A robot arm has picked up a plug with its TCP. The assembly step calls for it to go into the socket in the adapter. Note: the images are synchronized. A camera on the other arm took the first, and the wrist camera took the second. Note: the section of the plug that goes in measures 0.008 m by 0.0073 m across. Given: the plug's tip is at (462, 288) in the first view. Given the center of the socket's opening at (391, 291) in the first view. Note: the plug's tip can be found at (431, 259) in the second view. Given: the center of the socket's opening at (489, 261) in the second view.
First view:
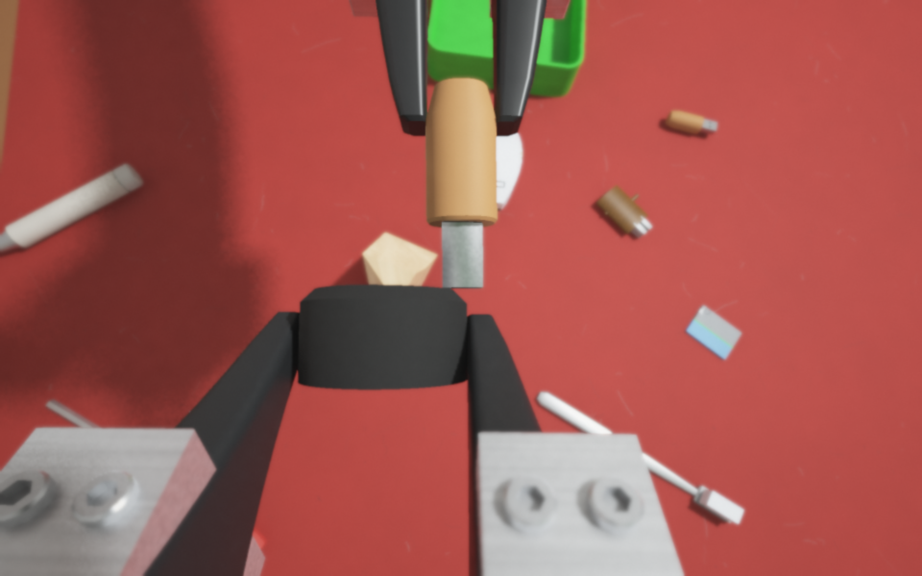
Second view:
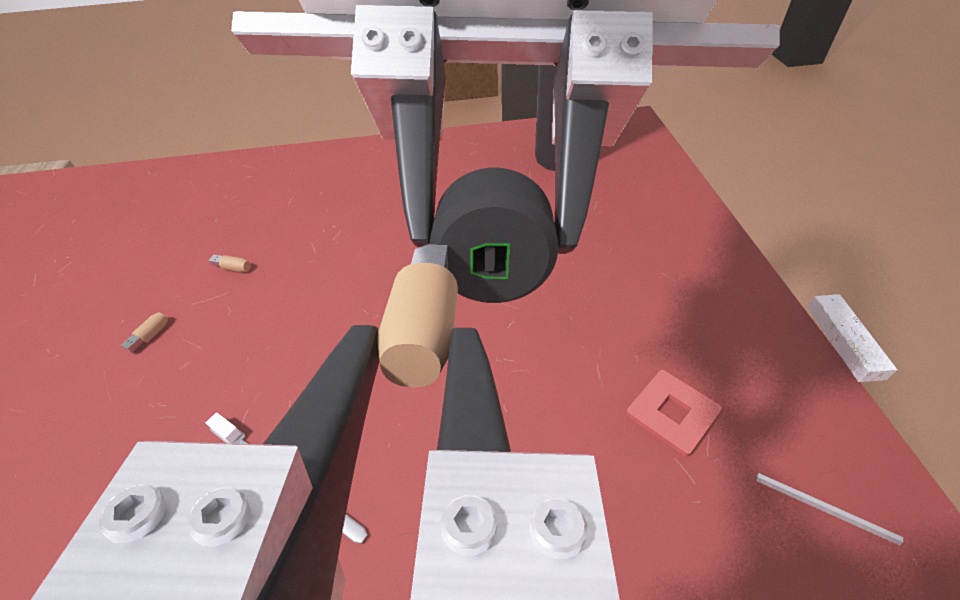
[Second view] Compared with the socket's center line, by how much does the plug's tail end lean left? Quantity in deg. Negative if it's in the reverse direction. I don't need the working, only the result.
0
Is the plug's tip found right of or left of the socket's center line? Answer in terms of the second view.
Left
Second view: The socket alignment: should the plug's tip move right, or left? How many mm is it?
Right, 13.2 mm
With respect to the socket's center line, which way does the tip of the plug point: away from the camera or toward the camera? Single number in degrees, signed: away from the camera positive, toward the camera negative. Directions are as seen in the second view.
4
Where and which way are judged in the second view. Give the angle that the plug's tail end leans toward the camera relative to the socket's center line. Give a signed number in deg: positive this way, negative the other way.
4
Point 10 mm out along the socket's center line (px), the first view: (391, 238)
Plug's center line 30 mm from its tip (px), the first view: (460, 127)
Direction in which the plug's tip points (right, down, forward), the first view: [0.01, 1.00, -0.01]
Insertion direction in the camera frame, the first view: [0.00, 1.00, -0.09]
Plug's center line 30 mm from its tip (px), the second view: (415, 340)
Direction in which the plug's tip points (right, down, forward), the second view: [0.02, -0.54, 0.84]
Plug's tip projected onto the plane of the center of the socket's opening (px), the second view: (432, 258)
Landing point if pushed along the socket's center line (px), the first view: (462, 291)
